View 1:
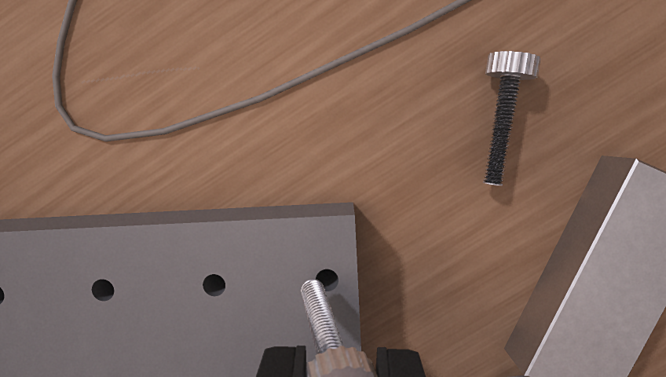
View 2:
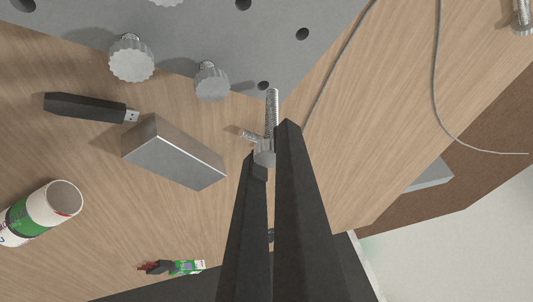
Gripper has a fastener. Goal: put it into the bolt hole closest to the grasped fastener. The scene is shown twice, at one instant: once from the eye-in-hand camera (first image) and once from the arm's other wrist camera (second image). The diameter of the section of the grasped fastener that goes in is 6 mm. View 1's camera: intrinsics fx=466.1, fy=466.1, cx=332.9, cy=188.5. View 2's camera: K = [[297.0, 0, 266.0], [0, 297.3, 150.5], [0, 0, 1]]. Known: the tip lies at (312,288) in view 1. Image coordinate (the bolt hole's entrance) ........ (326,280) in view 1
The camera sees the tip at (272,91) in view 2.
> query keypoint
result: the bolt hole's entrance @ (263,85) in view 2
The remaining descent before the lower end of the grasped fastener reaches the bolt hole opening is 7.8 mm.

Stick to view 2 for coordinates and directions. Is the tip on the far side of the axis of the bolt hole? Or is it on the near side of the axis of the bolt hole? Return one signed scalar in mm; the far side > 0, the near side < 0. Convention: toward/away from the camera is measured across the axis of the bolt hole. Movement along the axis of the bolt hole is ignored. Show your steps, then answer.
View 2: tip at (272,91), bolt hole at (263,85)
View 1: tip at (312,288), bolt hole at (326,280)
Let g be the gap along the axis, d the offset away from view 2's camera, and s the offset to the right in view 2
s ≈ 3.0 mm
In view 2 it looks 4.3 mm out along the axis: 0.71 g + 0.7 d - 0.01 s = 4.3
In view 1 it looks 2.6 mm out along the axis: 0.31 g - 0.84 d - 0.45 s = 2.6
Solving: g = 7.9 mm, d = -1.8 mm
=> -1.8
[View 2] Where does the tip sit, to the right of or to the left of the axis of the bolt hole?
Right
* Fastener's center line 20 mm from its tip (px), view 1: (326,337)
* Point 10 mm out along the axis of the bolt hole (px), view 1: (325,292)
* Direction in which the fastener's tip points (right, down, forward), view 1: [-0.20, -0.33, 0.92]
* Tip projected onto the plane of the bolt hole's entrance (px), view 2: (267,80)
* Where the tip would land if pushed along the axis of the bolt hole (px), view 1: (314,279)
